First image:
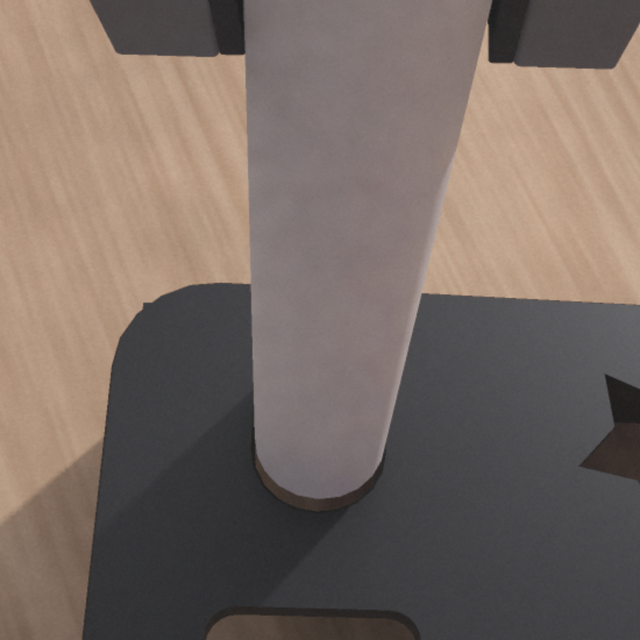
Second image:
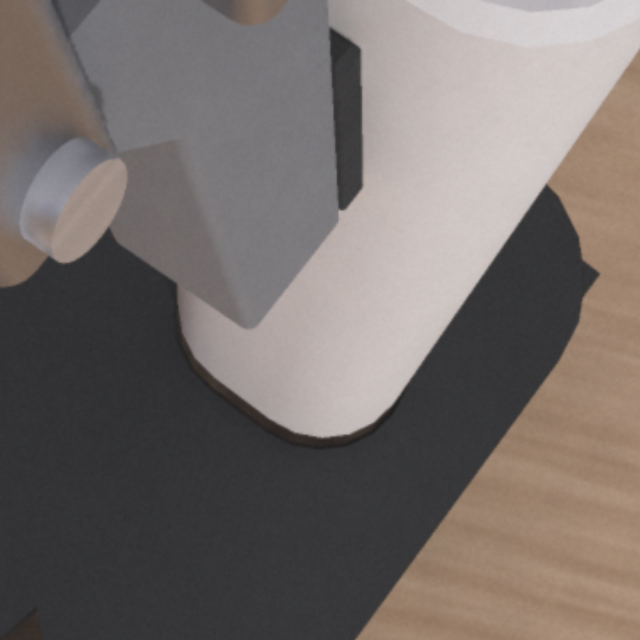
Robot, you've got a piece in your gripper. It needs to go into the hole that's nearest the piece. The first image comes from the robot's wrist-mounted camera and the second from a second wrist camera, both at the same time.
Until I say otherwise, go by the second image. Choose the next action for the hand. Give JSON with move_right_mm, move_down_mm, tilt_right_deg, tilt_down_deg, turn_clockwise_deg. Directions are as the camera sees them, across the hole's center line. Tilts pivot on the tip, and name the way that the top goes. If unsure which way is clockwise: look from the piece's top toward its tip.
{"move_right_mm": 0.0, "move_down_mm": 0.0, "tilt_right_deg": 0, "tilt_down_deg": 0, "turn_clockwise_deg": 0}
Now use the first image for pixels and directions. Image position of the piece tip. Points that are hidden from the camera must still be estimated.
[320, 419]
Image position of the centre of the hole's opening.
[319, 428]
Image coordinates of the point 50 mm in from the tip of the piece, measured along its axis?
[337, 255]
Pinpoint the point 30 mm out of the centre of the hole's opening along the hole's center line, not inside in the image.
[327, 345]
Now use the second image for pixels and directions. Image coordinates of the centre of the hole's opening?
[293, 337]
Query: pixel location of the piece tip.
[295, 330]
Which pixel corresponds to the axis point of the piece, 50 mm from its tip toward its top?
[335, 200]
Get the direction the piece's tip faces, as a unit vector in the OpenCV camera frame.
[-0.15, 0.04, 0.99]
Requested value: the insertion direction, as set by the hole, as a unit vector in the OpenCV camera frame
[-0.15, 0.04, 0.99]
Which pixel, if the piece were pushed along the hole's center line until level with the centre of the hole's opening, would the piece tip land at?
[293, 337]
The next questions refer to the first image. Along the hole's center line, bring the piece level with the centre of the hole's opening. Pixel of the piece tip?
[319, 428]
